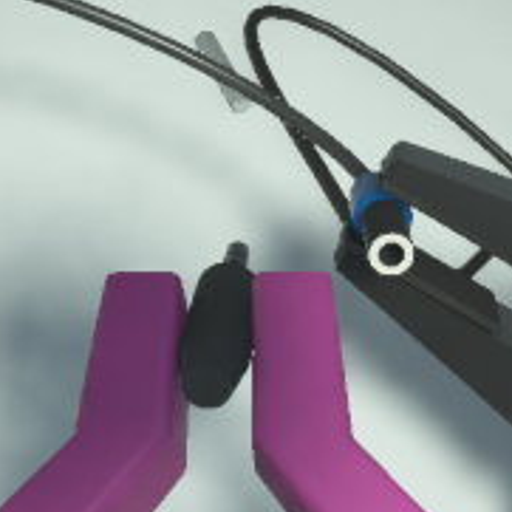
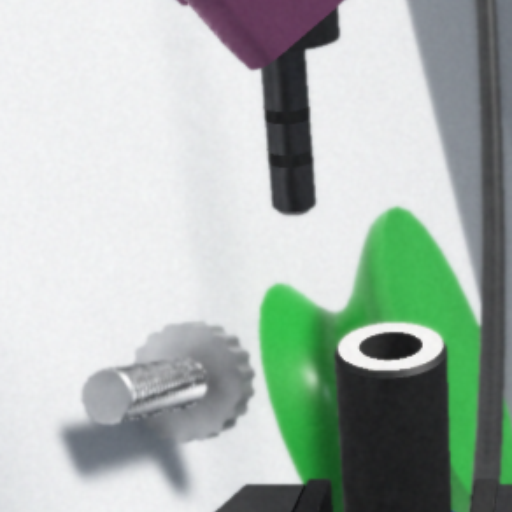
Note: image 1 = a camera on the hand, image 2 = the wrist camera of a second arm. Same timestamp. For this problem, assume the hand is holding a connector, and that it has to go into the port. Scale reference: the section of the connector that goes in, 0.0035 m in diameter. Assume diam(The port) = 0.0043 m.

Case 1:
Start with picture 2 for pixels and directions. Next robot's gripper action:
Move the connector 6.3 mm right and 22.6 mm towards the camera. Then slide it straight in.
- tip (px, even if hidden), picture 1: (238, 250)
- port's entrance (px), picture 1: (391, 254)
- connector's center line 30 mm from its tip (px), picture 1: (214, 351)
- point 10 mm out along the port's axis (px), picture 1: (398, 282)
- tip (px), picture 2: (294, 210)
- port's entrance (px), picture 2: (390, 346)
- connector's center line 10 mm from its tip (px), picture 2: (285, 89)
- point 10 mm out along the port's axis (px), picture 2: (384, 207)
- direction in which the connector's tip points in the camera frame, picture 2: [0.00, 0.92, 0.38]
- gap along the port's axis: 1.2 mm
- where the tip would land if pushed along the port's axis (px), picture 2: (295, 224)
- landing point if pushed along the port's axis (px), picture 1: (238, 247)
